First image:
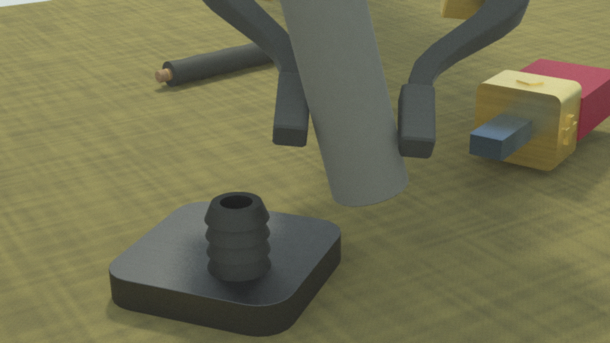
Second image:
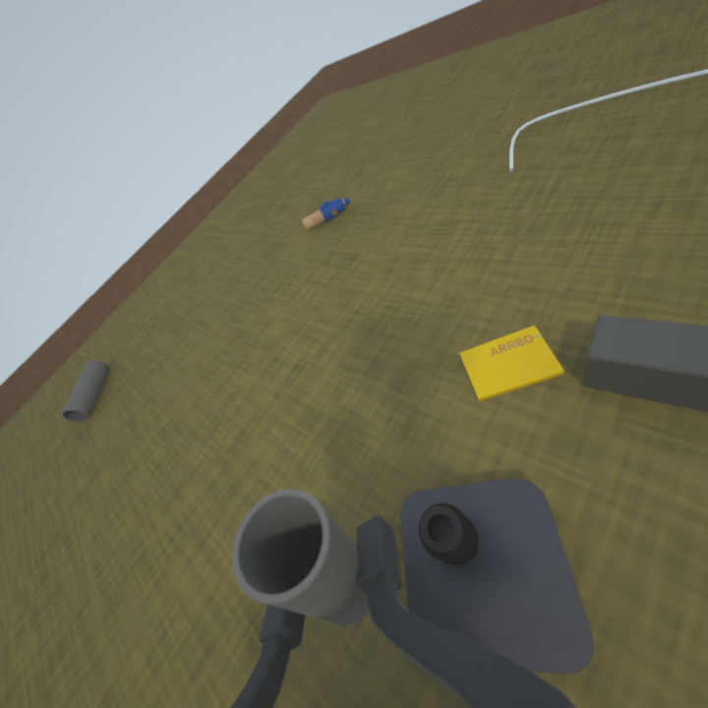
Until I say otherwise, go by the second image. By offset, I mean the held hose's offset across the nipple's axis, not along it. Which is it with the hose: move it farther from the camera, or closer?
Move it closer to the camera, 22.7 mm.

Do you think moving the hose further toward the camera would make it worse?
No

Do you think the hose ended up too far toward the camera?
No

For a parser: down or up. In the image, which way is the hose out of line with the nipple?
down

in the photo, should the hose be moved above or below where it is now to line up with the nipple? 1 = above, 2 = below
1

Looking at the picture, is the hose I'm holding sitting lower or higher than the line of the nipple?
lower

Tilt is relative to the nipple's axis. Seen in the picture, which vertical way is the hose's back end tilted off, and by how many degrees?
Up, 8°

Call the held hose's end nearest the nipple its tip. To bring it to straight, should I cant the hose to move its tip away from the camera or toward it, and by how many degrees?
Tip toward the camera, 11°
